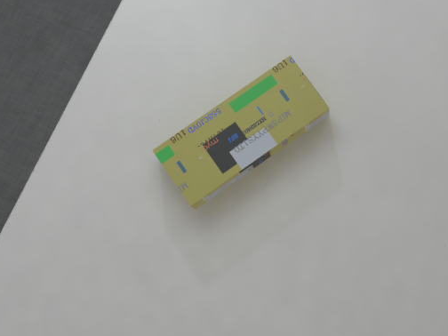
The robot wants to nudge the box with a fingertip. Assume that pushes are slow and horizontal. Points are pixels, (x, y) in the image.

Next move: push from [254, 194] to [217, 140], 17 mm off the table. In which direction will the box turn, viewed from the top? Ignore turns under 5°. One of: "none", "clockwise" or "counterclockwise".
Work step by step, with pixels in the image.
In the image, it goes mostly up.
The center of mass is at [243, 132].
The push's line passes left of the center of mass.
Pushing up, left of the center of mass, turns it clockwise.
Answer: clockwise
